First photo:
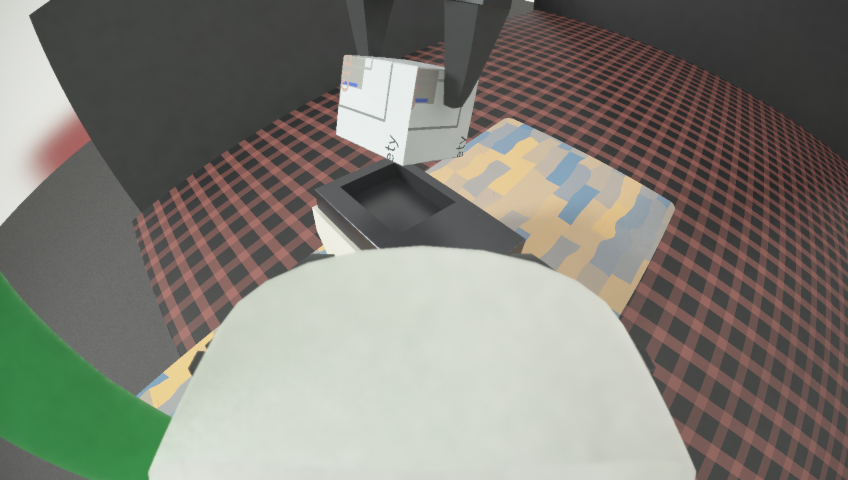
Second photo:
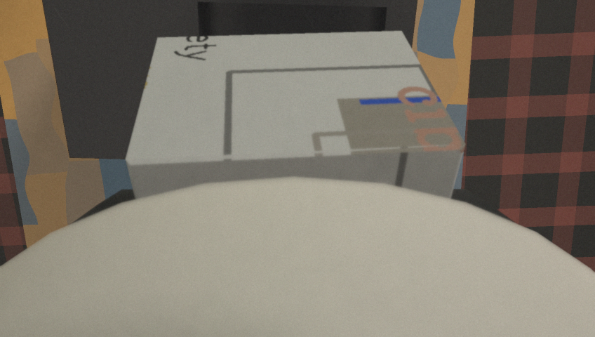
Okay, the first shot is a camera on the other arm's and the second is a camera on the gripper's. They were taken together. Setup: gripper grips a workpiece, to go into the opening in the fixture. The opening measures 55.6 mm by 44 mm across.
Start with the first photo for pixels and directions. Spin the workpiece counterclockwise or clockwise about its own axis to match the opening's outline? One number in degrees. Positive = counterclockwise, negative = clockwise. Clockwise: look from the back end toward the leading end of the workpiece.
-1.4

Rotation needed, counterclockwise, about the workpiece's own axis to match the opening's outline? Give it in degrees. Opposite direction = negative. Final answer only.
-1.4

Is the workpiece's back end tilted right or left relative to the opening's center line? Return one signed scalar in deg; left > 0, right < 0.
-7.2
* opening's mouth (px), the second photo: [290, 77]
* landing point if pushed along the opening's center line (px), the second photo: [286, 77]
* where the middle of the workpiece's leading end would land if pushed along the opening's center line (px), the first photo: [397, 195]
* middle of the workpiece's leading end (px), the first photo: [398, 145]
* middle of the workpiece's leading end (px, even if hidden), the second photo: [282, 113]
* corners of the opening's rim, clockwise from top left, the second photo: [197, 1], [387, 7], [373, 145], [204, 141]

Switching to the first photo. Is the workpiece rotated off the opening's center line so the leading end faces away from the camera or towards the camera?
towards
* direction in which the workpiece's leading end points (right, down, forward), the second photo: [-0.09, -0.64, 0.77]
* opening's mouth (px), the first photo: [396, 193]

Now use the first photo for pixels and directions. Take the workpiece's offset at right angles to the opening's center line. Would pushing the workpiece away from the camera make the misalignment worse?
No
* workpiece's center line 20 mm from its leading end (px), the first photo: [403, 108]
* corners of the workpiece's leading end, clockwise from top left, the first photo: [337, 135], [394, 130], [461, 156], [402, 166]
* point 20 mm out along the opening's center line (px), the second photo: [289, 97]
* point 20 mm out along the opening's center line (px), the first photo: [396, 165]
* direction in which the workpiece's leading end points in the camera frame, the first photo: [-0.16, 0.85, 0.50]
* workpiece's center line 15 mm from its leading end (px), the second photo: [286, 149]

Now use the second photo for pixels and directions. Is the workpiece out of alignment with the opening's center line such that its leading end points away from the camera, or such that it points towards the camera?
towards
